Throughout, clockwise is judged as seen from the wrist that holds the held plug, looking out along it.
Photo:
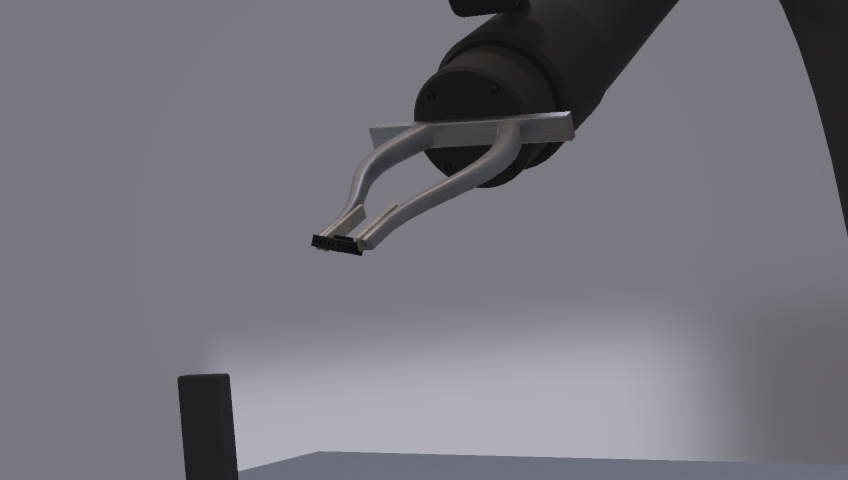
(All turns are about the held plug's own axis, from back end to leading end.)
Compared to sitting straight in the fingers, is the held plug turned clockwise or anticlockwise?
Anticlockwise
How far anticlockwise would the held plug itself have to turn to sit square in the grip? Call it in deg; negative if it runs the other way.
-10
